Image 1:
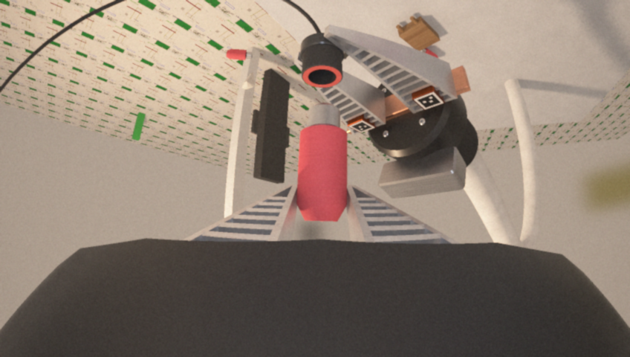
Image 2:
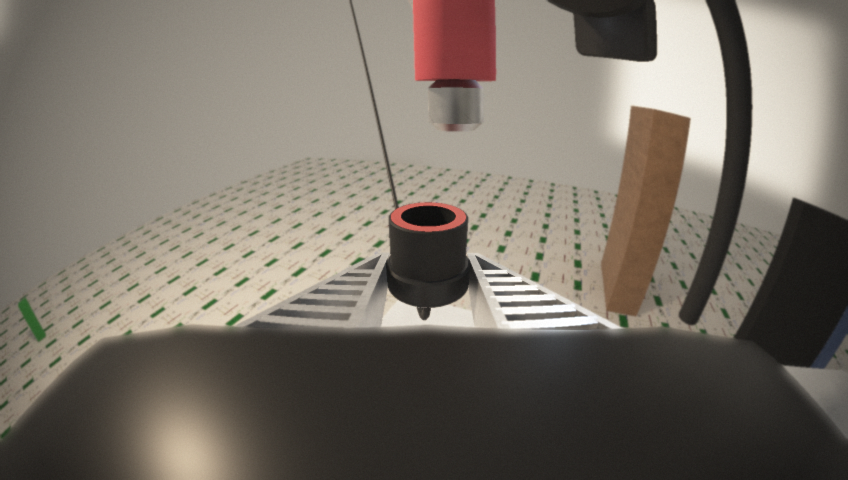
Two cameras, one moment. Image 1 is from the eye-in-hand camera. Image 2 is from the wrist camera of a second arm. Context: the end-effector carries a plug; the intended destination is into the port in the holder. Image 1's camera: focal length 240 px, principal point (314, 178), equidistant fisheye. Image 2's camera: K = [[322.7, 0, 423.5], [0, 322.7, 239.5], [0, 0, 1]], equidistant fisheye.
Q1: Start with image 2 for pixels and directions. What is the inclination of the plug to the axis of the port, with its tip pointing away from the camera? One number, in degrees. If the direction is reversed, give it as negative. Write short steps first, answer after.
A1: If it were straight, the plug would be seen about 83° from end-on
It's seen about 83° from end-on
Its back end leans 83 - 83 = 0°
=> 0
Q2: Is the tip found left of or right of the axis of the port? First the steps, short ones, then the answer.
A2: Tip at (455, 129), port at (428, 215)
Gap along the axis ≈ 24.4 mm
Pushed straight in, it lands at (453, 209)
Its miss has a component of 25.2 px right
Scale that way ≈ 3.38 px/mm
Offset = 25.2 / 3.38 = 7.5 mm
=> Right
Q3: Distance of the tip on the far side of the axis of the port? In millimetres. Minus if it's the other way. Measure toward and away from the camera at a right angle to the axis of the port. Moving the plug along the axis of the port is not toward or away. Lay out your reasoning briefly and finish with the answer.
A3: Image 2: tip at (455, 129), port at (428, 215)
Image 1: tip at (324, 107), port at (322, 77)
Let g be the gap along the axis, d the offset away from image 2's camera, and s the offset to the right in image 2
s ≈ 7.4 mm
In image 2 it looks 24.2 mm out along the axis: 0.92 g + 0.38 d - 0.02 s = 24.2
In image 1 it looks 1.1 mm across the axis (right is positive): -0.76 d + 0.65 s = 1.1
Solving: g = 24.4 mm, d = 4.9 mm
=> 4.9
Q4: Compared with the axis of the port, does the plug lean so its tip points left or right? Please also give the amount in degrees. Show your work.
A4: Tip at (455, 129)
30 mm back along its center line: (454, 24)
If it were straight, that would be at (457, 24)
The difference has a component of 2.4 px left
At about 3.73 px/mm, that's 2.4 / 3.73 = 0.6 mm
Its back end leans asin(0.6 / 30) = 1° that way, so its tip points right
=> Right, 1°
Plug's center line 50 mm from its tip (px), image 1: (321, 212)
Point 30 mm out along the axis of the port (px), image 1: (322, 125)
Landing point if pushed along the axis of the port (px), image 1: (324, 68)
